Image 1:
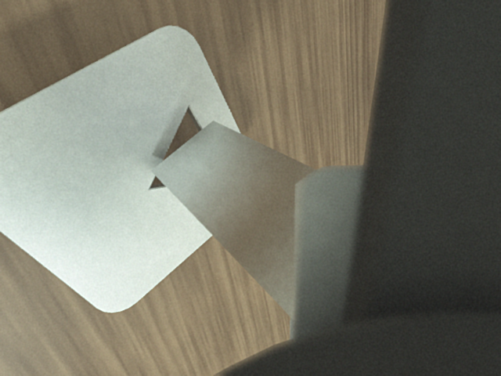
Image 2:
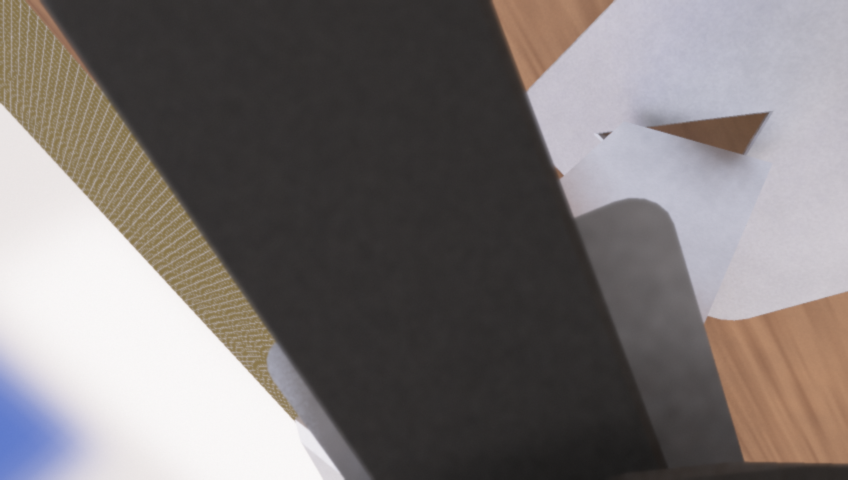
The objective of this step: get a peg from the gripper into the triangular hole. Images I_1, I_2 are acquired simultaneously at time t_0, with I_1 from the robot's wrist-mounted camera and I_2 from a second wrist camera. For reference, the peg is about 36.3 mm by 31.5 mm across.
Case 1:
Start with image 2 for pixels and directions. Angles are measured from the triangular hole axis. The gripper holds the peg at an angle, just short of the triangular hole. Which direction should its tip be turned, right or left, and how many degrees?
Left, 4 degrees

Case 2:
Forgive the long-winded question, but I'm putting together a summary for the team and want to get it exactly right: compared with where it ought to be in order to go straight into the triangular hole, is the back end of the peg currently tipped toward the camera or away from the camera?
Toward

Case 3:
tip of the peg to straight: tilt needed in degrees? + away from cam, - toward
-7°

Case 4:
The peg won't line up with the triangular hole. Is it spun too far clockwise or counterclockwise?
It's spun 24° too far clockwise.

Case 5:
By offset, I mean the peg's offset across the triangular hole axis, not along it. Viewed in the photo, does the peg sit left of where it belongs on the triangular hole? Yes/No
No
